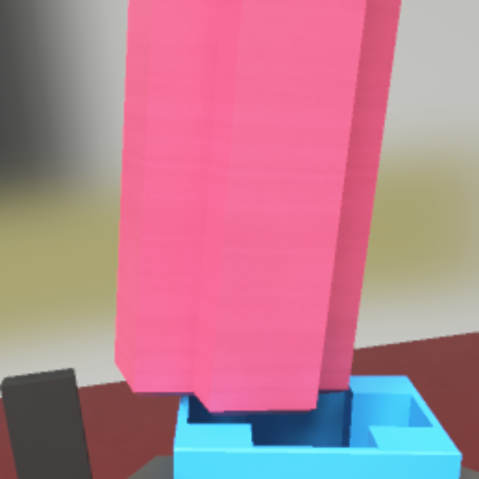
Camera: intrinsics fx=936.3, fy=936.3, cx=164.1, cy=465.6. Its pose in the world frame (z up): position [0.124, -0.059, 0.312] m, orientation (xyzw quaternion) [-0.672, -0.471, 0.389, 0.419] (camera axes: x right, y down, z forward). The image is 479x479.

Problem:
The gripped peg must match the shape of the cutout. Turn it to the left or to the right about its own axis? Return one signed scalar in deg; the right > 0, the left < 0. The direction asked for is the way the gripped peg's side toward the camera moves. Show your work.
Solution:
Across its leading end, its midline runs from (129, 382) to (322, 380)
Matched to the cutout, that would run from (128, 374) to (329, 388)
So it's rolled about 16° to the right
Final answer: -16
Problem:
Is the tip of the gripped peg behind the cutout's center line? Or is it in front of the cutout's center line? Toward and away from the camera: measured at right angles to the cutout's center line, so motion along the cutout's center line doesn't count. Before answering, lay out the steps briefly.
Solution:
Leading end at (228, 381), cutout at (304, 408)
Gap along the axis ≈ 1.5 mm
Pushed straight in, it lands at (228, 388)
Its miss has a component of 17.0 px away from the viewer
Scale that way ≈ 1.53 px/mm
Offset = 17.0 / 1.53 = 11.1 mm
Final answer: behind
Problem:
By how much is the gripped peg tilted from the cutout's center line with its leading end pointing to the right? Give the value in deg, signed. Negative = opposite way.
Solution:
-4
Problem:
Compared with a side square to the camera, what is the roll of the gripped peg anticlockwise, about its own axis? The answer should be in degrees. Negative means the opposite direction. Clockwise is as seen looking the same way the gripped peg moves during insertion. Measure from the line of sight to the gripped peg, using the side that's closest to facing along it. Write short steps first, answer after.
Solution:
Across its leading end, its midline runs from (129, 382) to (322, 380)
Square to the camera, that would run from (128, 373) to (329, 389)
So it's rolled about 18° anticlockwise
Final answer: 18
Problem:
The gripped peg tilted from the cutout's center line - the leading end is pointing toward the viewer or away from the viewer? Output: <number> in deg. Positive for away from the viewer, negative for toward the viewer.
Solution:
1
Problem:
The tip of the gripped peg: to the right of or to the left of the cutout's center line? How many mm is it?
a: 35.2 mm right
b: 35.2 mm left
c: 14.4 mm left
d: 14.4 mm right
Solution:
c
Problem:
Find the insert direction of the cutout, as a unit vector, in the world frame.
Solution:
[-0.04, -0.12, -0.99]
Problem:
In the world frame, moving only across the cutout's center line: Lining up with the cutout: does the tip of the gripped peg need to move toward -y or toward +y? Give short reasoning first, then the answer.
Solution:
Move to the right ≈ 14.4 mm, along [0.36, 0.93, -0.12]
Move away from the viewer ≈ -11.2 mm, along [-0.93, 0.36, -0.01]
y: 14.4 × 0.93 + -11.2 × 0.36 = 9.4 mm
Final answer: +y
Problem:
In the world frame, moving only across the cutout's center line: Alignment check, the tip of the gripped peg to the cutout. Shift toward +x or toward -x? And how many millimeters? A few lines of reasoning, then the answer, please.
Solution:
Move to the right ≈ 14.4 mm, along [0.36, 0.93, -0.12]
Move away from the viewer ≈ -11.2 mm, along [-0.93, 0.36, -0.01]
x: 14.4 × 0.36 + -11.2 × -0.93 = 15.6 mm
Final answer: +x, 15.6 mm
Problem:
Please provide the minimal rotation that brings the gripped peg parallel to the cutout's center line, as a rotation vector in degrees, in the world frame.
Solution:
[3, -2, 0]
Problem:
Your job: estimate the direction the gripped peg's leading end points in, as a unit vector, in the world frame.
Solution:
[-0.07, -0.17, -0.98]
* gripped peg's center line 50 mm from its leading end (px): (252, 105)
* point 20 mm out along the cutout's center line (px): (310, 298)
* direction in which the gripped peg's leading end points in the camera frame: [-0.06, 0.92, 0.38]
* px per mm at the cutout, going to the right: 5.6
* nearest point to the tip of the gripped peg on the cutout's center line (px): (304, 400)
